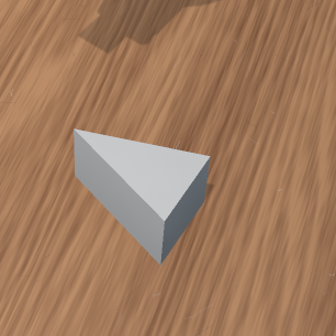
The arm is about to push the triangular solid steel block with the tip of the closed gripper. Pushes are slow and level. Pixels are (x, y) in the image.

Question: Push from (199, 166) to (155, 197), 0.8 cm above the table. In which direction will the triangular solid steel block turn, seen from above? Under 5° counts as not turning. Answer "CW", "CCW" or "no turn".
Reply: CW
